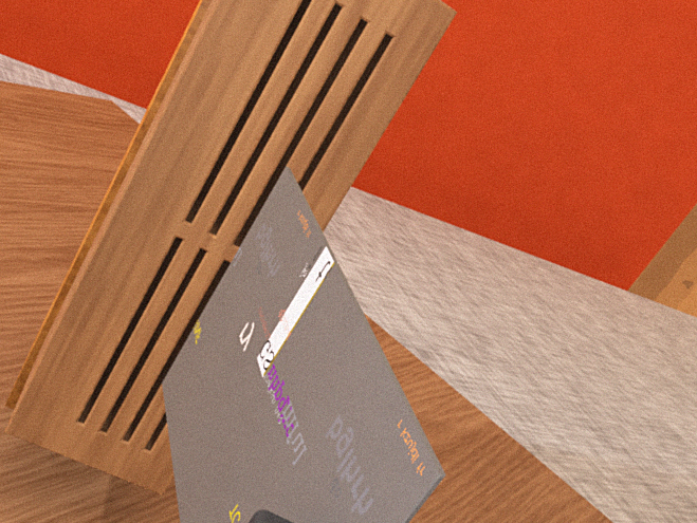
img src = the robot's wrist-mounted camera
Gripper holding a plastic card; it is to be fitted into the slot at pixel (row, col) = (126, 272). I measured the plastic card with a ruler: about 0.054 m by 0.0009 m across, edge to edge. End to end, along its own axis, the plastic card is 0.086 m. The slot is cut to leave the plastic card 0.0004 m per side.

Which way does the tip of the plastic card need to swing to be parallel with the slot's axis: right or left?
Right
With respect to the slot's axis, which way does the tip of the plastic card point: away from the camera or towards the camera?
Towards
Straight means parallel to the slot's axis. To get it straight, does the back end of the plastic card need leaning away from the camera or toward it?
Toward the camera
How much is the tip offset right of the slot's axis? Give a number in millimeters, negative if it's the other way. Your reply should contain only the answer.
-9.8
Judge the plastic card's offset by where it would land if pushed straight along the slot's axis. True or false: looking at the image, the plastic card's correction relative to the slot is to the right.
True
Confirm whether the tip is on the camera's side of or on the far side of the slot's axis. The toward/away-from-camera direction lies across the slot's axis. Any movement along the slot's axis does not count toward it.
Far side
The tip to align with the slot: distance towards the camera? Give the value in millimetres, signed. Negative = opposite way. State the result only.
26.2
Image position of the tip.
[222, 281]
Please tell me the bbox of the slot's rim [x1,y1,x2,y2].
[210, 6, 340, 233]
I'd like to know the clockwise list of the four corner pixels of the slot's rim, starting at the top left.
[333, 6], [340, 10], [217, 233], [210, 230]
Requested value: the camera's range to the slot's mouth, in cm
18.7 cm
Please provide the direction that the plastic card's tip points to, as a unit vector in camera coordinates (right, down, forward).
[-0.21, -0.53, 0.82]
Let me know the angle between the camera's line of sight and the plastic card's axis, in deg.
31
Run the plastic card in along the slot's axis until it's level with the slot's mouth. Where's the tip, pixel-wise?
[224, 242]
